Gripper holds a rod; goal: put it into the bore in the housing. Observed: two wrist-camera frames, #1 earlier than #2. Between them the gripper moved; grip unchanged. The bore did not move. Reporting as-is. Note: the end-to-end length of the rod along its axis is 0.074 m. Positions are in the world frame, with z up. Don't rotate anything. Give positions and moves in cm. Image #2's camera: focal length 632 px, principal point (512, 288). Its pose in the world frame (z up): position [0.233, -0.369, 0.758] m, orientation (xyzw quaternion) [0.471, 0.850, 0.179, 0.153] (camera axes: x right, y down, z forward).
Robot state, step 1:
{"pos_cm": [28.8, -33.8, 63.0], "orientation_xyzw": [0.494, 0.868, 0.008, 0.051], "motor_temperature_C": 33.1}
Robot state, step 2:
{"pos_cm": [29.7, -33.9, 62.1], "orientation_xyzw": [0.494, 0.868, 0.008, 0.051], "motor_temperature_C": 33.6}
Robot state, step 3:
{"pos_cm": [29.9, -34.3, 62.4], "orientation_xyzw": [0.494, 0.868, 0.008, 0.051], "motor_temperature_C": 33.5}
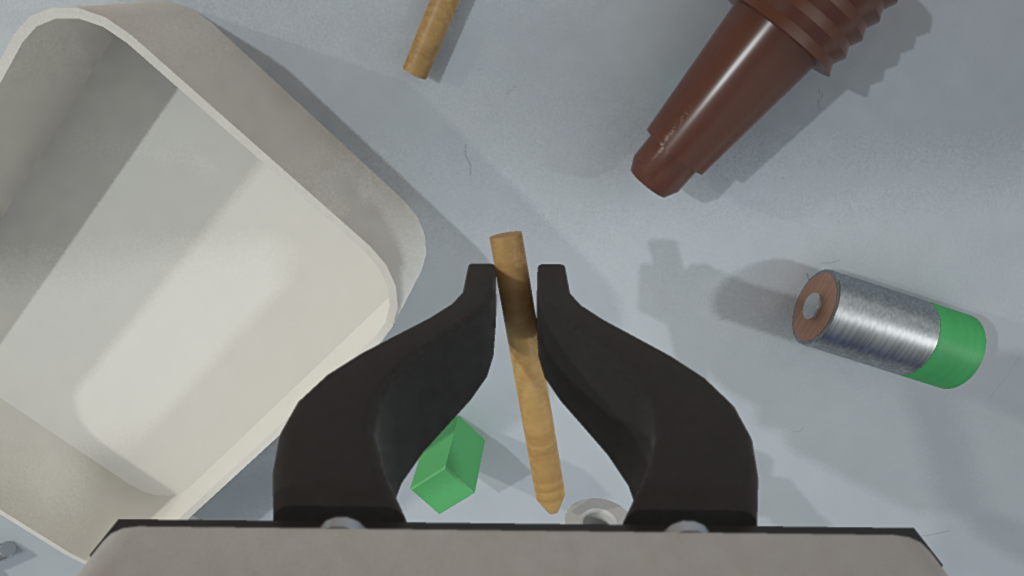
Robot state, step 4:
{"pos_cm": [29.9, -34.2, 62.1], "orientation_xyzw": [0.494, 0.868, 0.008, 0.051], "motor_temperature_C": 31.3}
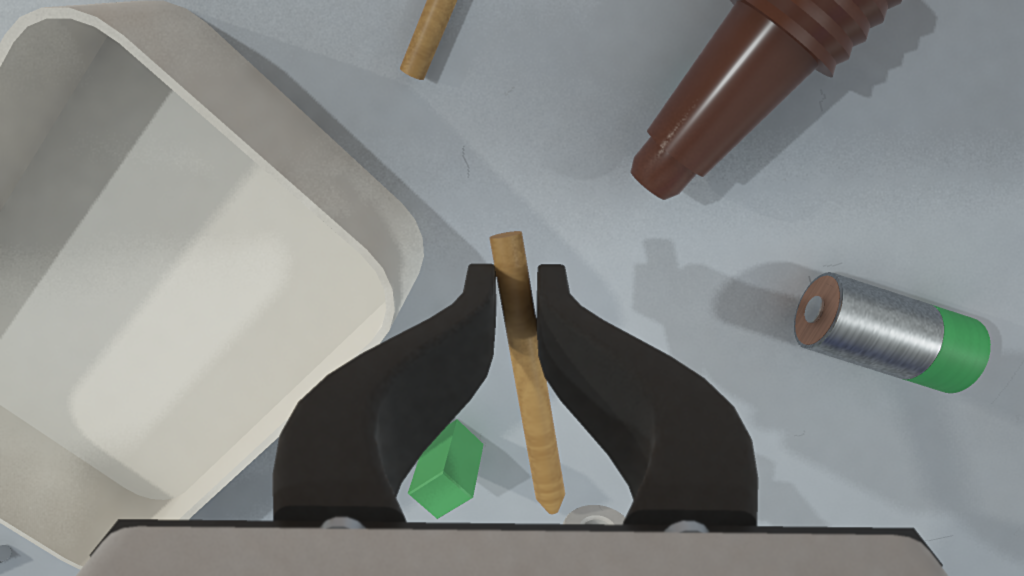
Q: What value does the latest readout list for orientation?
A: [0.494, 0.868, 0.008, 0.051]
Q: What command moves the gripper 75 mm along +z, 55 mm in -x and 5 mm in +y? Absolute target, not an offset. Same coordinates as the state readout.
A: [24.4, -33.7, 69.6]
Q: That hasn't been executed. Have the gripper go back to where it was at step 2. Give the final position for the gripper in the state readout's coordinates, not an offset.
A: [29.7, -33.9, 62.1]
